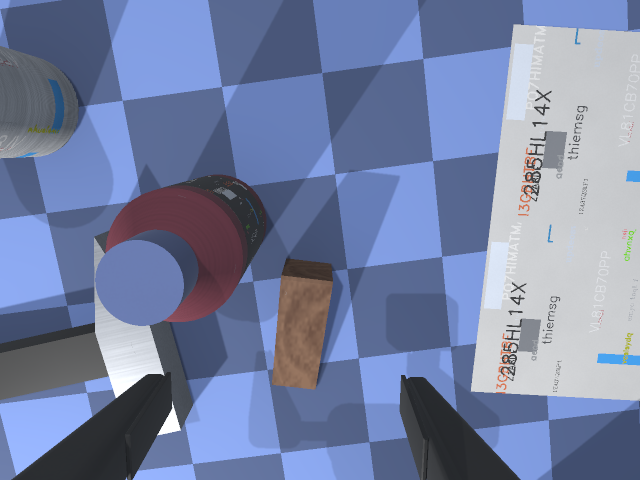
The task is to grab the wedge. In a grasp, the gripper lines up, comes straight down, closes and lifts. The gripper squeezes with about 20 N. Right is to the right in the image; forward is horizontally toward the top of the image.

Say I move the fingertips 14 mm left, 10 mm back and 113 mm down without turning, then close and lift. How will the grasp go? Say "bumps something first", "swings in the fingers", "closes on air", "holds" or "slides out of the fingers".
holds

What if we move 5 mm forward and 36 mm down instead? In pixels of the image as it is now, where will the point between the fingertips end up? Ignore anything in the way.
(291, 338)

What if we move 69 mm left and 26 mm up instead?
(37, 433)
